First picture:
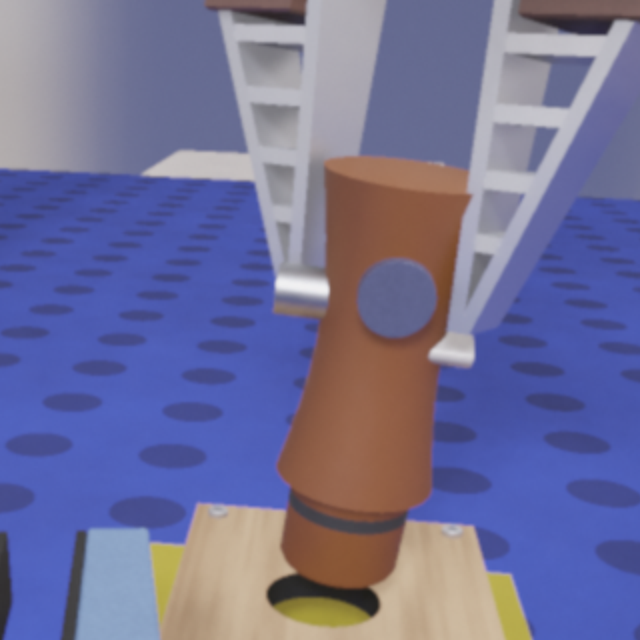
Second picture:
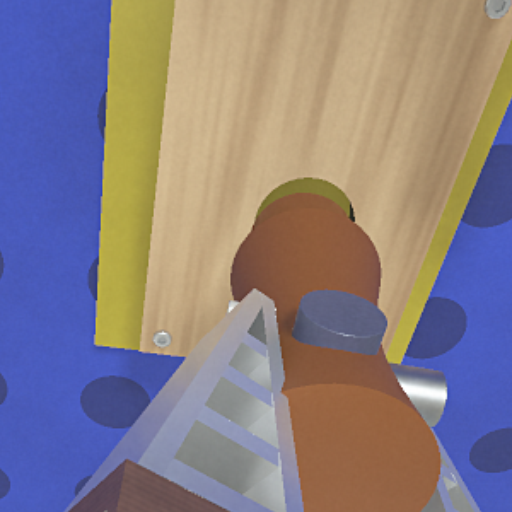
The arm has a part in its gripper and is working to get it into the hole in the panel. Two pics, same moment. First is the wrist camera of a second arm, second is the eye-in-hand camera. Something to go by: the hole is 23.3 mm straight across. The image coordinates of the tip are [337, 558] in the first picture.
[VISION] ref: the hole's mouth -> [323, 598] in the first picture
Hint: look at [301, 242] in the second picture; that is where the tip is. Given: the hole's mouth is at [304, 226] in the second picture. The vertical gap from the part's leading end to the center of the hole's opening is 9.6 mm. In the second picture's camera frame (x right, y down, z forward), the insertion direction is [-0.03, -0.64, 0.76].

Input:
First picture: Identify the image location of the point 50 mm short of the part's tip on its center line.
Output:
[385, 314]

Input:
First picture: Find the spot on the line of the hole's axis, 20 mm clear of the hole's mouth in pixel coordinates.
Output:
[332, 508]

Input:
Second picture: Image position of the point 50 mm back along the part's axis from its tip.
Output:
[314, 371]

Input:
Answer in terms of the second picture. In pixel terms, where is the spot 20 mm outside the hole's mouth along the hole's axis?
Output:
[314, 270]

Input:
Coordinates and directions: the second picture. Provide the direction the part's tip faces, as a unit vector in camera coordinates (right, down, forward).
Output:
[0.03, -0.59, 0.80]

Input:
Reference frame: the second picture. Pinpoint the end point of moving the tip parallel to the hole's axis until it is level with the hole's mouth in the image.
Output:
[297, 222]

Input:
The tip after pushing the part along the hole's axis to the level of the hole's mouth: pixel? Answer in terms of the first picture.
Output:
[332, 600]

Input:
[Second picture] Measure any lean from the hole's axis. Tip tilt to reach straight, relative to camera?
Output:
5° toward the camera.

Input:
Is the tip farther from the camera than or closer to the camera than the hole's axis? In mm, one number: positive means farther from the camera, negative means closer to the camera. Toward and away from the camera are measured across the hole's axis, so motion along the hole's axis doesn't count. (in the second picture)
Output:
-1.4

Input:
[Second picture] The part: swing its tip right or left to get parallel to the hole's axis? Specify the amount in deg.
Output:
Left, 3°

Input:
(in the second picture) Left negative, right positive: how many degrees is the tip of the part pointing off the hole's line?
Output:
3°

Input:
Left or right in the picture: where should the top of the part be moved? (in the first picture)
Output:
Left
